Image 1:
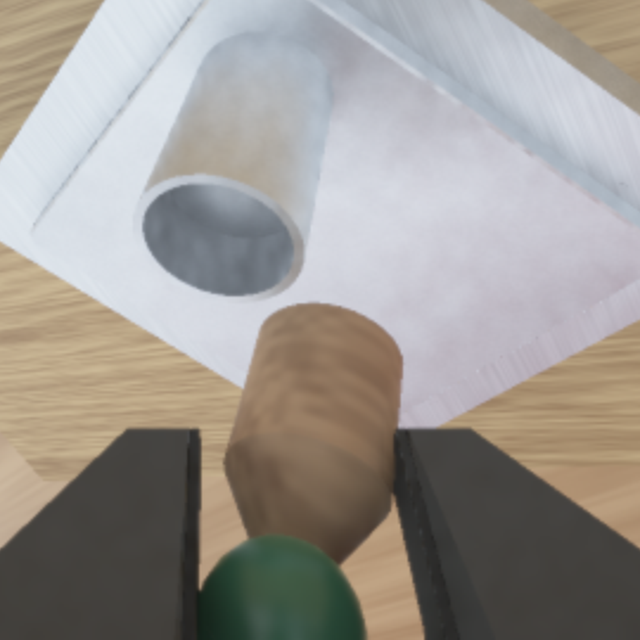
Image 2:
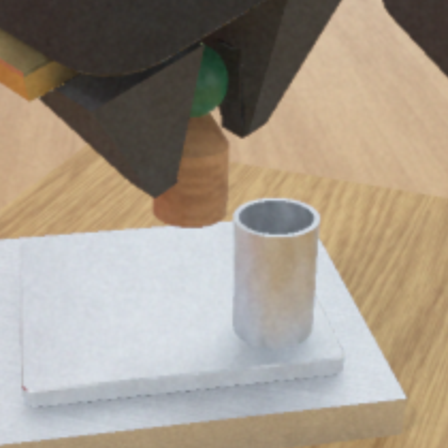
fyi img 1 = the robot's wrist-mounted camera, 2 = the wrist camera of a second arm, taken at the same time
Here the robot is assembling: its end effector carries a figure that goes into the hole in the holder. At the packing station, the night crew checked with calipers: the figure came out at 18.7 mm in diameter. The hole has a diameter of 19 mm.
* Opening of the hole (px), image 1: (216,242)
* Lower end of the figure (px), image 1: (329,350)
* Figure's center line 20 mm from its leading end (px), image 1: (302,502)
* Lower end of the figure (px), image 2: (189,212)
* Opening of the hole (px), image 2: (276,217)
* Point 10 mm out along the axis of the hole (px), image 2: (277,179)
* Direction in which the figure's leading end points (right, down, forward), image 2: [-0.04, 0.81, 0.58]
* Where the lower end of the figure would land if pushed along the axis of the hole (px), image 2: (189,214)
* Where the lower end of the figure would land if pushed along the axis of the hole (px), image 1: (329,347)
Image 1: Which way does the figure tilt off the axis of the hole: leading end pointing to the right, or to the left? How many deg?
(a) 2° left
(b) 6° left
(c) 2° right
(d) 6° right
c
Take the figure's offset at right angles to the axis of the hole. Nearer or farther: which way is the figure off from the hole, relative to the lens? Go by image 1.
Farther
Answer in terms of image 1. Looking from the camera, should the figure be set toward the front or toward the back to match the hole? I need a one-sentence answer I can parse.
It should be set toward the front.
